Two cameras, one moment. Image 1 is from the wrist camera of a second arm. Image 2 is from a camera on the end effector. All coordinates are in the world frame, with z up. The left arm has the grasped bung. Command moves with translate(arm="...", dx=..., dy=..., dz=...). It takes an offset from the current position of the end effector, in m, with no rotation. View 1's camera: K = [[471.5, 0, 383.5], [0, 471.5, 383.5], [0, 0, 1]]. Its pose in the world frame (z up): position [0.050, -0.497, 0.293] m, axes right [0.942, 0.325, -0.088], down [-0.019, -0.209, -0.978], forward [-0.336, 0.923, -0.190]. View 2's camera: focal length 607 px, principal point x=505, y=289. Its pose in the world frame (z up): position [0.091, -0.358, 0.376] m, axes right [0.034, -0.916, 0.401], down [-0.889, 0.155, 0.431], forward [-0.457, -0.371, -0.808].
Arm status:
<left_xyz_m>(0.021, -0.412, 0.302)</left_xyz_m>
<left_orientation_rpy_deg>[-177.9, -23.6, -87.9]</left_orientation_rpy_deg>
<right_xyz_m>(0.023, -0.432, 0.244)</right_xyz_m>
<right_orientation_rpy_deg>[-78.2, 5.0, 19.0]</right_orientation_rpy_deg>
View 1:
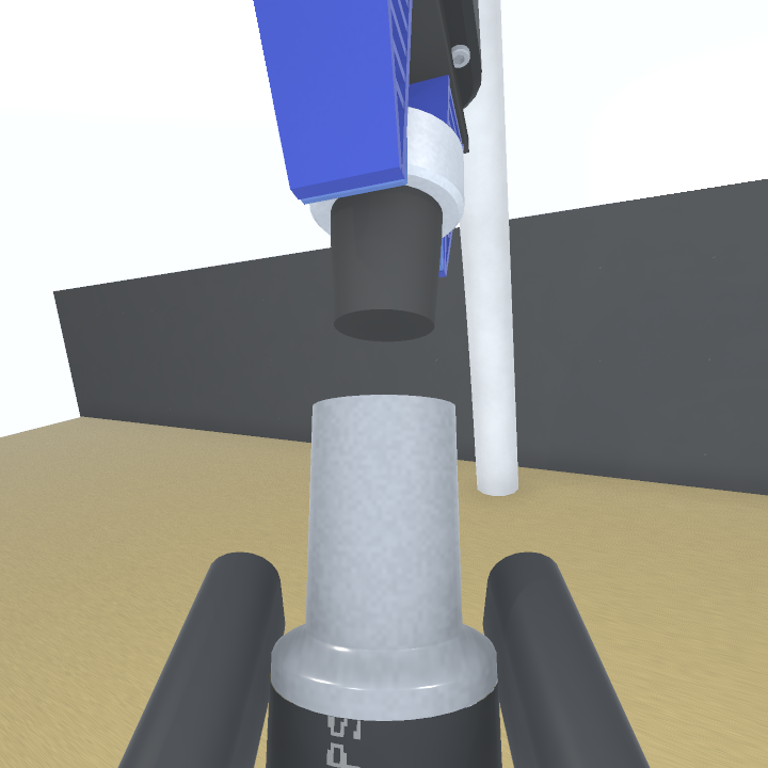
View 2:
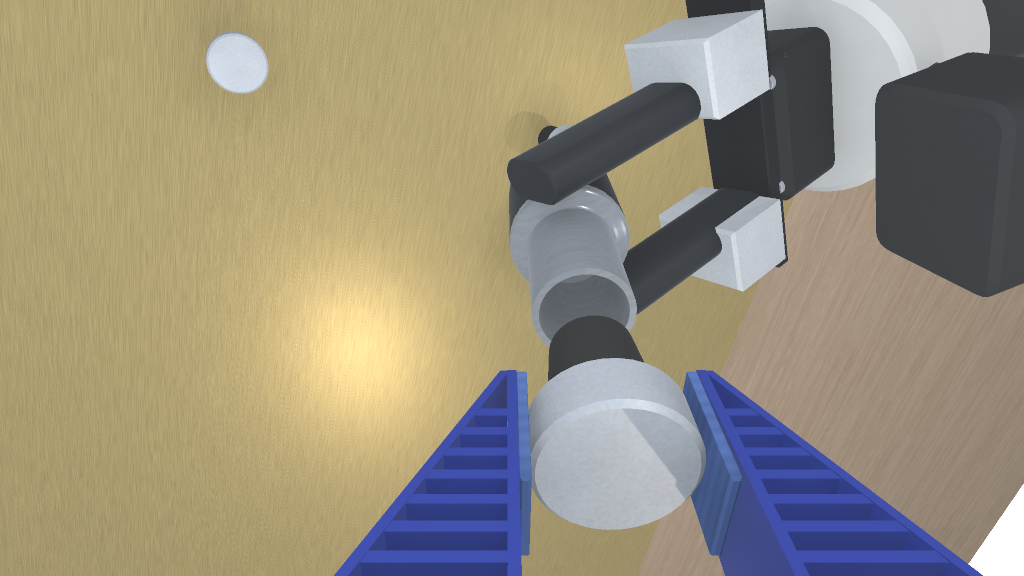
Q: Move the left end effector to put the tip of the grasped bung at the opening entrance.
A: translate(arm="left", dx=0.001, dy=-0.006, dz=-0.013)

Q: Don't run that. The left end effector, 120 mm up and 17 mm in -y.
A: translate(arm="left", dx=0.000, dy=-0.017, dz=0.120)
